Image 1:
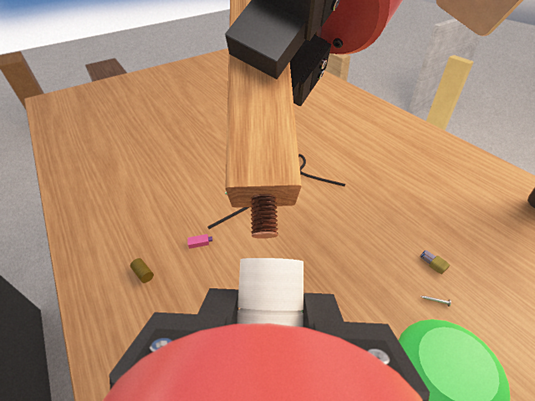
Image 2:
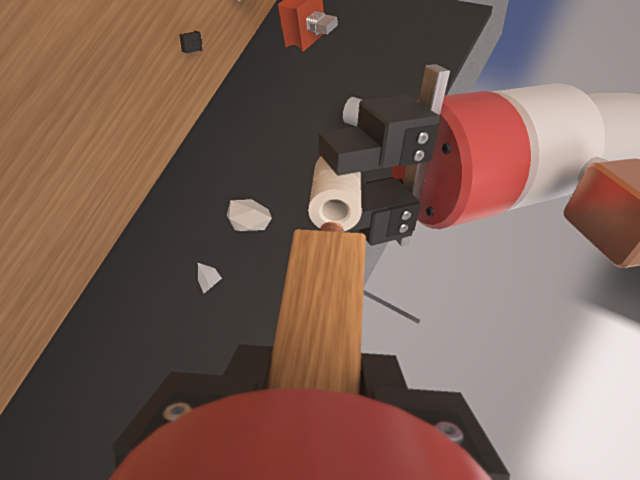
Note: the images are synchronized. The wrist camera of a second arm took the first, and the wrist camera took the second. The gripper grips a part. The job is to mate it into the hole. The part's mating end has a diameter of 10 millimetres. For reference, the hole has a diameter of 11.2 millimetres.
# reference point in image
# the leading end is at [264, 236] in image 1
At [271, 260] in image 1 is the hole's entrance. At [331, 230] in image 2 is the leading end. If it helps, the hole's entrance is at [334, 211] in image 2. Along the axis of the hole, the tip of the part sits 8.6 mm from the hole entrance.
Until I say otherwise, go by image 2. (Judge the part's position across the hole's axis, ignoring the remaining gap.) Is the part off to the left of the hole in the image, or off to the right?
It's off to the left.
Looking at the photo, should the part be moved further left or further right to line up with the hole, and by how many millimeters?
Further right, 0.7 mm
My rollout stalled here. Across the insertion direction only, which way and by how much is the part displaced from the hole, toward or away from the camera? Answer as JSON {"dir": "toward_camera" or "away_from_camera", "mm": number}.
{"dir": "away_from_camera", "mm": 2.8}
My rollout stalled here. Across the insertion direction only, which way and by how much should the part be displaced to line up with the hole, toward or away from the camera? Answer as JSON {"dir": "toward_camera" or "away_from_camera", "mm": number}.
{"dir": "toward_camera", "mm": 2.8}
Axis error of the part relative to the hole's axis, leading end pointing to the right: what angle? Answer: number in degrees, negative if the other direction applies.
1
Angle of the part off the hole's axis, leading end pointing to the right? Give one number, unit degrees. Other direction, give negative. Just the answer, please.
1
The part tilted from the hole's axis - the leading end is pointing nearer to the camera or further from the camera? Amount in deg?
nearer, 4 deg
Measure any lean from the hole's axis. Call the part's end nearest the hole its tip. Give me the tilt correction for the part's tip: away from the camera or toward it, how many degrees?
Away from the camera, 4°
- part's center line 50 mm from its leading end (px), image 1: [260, 113]
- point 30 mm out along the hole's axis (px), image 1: [274, 179]
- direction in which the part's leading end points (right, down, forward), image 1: [0.04, 0.96, -0.29]
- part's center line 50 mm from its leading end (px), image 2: [320, 340]
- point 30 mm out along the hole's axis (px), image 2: [331, 261]
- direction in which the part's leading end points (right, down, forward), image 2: [0.09, -0.70, 0.71]
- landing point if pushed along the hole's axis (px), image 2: [332, 217]
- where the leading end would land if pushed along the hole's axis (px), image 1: [263, 260]
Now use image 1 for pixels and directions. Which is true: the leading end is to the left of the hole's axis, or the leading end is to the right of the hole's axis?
left
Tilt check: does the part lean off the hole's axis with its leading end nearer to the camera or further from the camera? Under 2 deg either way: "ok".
ok
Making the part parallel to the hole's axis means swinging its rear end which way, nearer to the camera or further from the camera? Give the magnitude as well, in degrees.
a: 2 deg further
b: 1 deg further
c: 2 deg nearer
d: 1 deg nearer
c
